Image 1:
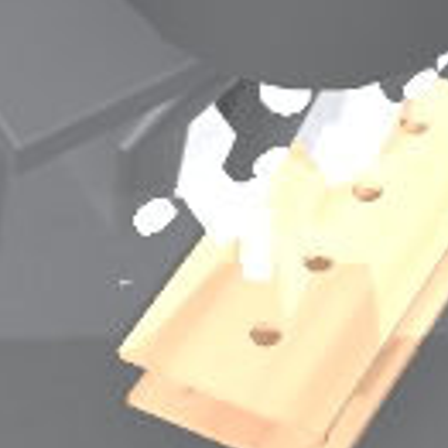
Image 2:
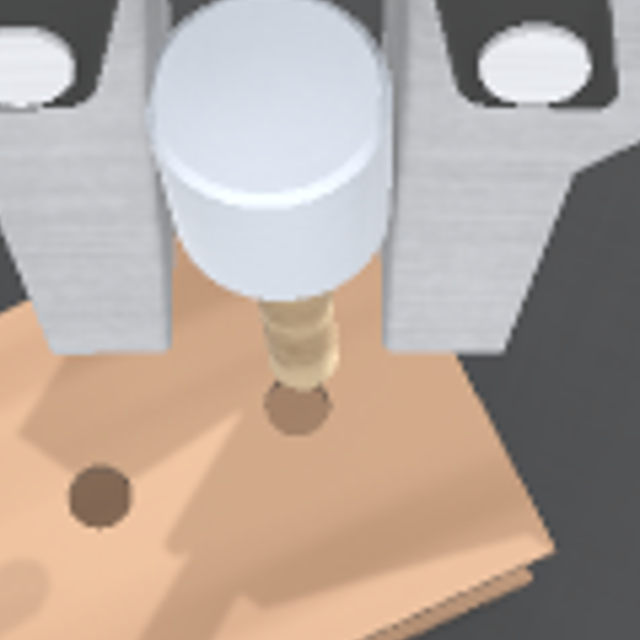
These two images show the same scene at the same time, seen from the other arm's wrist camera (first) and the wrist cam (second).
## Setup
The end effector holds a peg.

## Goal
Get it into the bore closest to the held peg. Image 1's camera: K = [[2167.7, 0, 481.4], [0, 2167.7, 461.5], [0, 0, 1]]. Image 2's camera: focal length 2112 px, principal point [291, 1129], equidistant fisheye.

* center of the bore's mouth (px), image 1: [266, 334]
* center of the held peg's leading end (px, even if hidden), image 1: [258, 271]
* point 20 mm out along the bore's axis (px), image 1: [256, 237]
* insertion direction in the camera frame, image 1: [-0.01, 0.58, 0.81]
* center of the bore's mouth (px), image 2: [297, 405]
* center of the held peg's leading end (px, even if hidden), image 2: [303, 359]
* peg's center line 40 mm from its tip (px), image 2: [268, 106]
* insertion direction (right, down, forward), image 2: [-0.03, -0.07, 1.00]
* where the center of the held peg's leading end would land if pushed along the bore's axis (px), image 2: [296, 412]
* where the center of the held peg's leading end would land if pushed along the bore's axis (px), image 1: [264, 331]
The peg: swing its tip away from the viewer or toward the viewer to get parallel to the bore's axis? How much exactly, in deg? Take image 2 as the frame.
toward, 1°
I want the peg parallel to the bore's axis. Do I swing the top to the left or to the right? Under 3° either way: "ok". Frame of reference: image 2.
right
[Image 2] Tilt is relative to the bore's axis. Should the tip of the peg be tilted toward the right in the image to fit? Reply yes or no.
no
